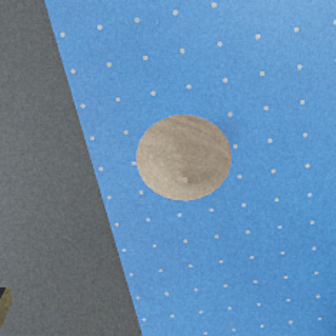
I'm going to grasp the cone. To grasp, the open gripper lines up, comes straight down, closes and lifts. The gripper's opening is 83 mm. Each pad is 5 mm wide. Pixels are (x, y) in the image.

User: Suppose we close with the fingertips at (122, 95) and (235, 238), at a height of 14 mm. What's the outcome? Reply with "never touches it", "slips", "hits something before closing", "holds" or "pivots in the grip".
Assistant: slips
